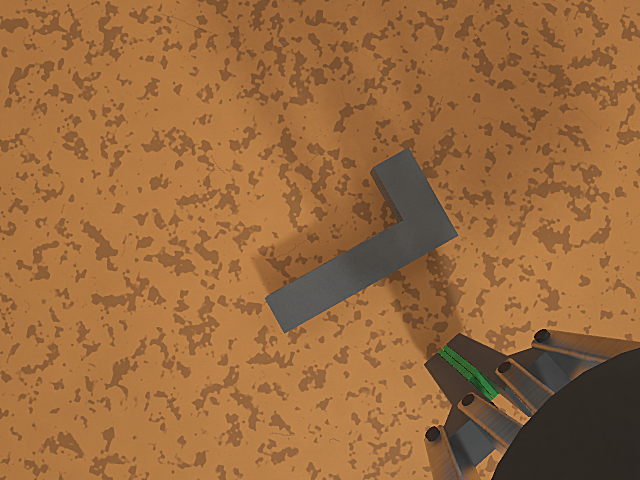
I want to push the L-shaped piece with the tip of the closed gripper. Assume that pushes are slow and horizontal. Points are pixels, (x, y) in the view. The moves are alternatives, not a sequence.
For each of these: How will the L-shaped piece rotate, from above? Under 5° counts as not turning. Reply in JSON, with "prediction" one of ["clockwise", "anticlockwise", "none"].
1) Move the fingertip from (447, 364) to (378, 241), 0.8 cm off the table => {"prediction": "anticlockwise"}
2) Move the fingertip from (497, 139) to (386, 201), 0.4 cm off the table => {"prediction": "anticlockwise"}
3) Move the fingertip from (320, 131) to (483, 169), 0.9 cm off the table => {"prediction": "clockwise"}
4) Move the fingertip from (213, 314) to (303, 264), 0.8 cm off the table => {"prediction": "none"}
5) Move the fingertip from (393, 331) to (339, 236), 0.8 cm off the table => {"prediction": "clockwise"}
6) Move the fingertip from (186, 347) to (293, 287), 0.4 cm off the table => {"prediction": "none"}
